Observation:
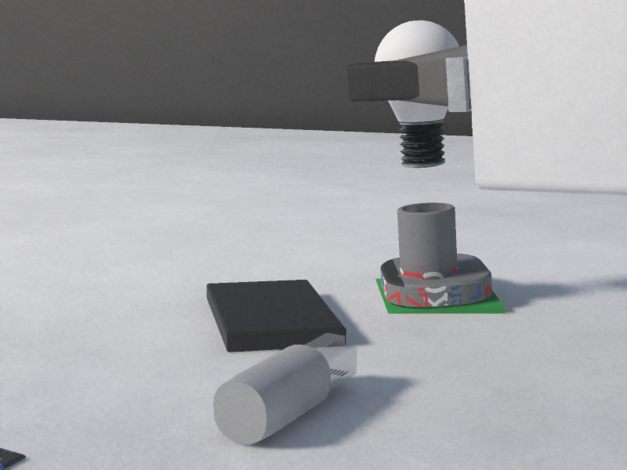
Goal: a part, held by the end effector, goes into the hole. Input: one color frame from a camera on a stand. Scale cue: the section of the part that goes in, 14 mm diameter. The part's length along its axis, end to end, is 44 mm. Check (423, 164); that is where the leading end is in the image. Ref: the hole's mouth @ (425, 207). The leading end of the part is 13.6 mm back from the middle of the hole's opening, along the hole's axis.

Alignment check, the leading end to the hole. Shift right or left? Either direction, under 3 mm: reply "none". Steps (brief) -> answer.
Leading end at (423, 164), hole at (425, 207)
Gap along the axis ≈ 13.6 mm
Pushed straight in, it lands at (425, 207)
Its miss has a component of 0.5 px left
Scale that way ≈ 3.23 px/mm
Offset = 0.5 / 3.23 = 0.2 mm
=> none
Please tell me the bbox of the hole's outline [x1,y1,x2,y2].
[402, 203, 449, 212]
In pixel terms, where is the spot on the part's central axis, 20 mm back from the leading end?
(420, 99)
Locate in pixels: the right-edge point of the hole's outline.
(449, 206)
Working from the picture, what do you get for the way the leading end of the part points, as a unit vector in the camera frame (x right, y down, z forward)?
[0.07, 0.98, 0.20]
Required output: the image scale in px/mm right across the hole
3.2
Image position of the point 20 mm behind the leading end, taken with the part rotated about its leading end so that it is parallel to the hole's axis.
(420, 99)
